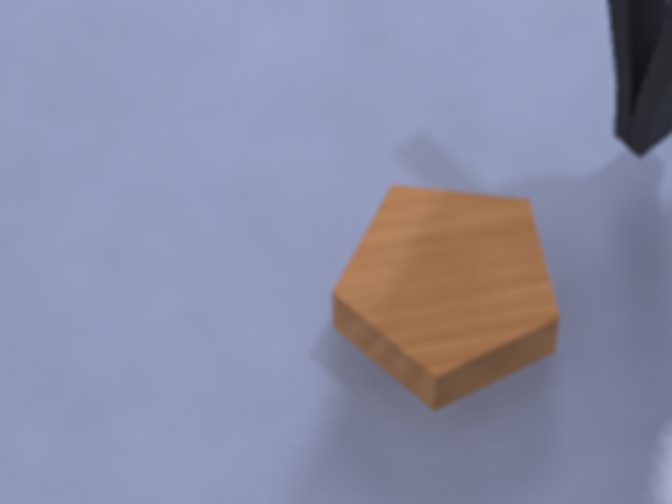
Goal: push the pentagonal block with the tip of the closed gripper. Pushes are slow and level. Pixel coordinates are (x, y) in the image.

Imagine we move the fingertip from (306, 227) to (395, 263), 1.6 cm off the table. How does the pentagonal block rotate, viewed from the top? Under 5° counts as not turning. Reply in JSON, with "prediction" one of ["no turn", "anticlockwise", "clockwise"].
{"prediction": "no turn"}
